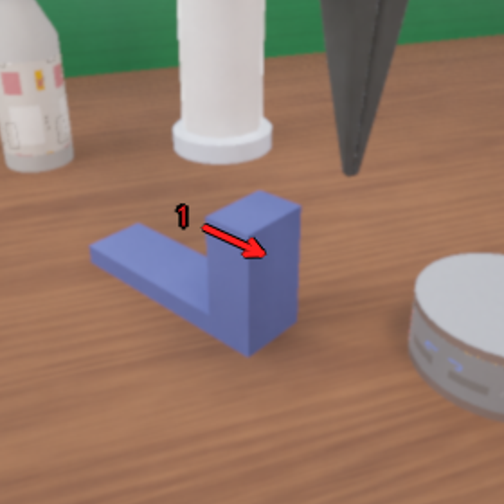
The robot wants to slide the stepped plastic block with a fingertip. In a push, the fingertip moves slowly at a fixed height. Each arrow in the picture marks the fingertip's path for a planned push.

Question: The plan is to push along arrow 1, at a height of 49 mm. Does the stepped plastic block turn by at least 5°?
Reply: No.
